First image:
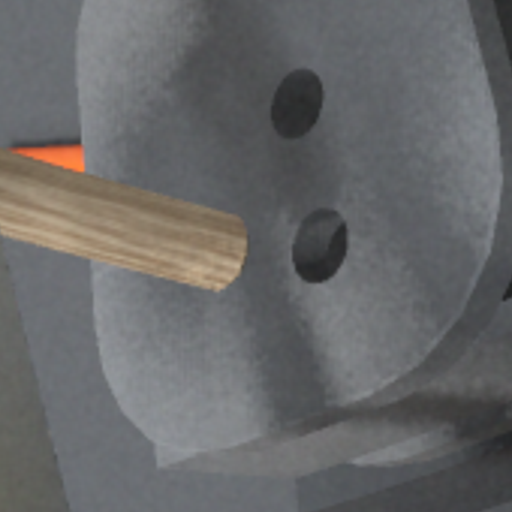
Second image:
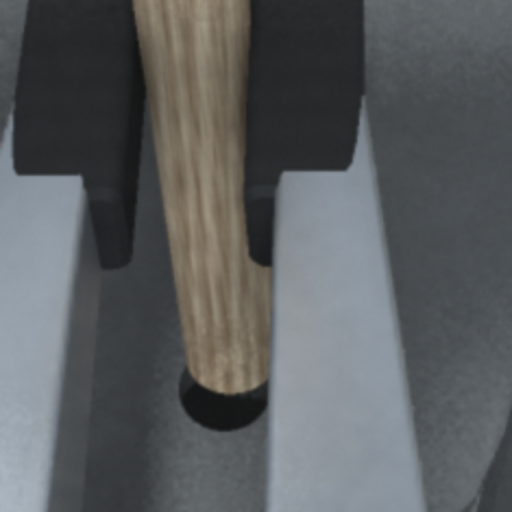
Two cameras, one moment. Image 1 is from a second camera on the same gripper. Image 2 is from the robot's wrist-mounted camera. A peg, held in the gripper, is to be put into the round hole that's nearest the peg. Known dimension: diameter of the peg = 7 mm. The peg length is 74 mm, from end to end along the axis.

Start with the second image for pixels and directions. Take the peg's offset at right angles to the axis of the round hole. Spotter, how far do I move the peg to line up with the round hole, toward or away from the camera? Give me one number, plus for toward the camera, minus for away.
-4.1 mm
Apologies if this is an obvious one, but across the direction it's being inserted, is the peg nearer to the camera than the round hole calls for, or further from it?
nearer
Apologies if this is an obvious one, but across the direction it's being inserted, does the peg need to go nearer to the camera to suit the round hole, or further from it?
further
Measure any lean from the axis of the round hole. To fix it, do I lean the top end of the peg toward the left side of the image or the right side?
Right side
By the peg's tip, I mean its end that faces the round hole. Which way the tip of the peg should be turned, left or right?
It should be turned to the left.
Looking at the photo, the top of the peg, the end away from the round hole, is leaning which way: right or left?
left
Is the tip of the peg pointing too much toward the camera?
Yes
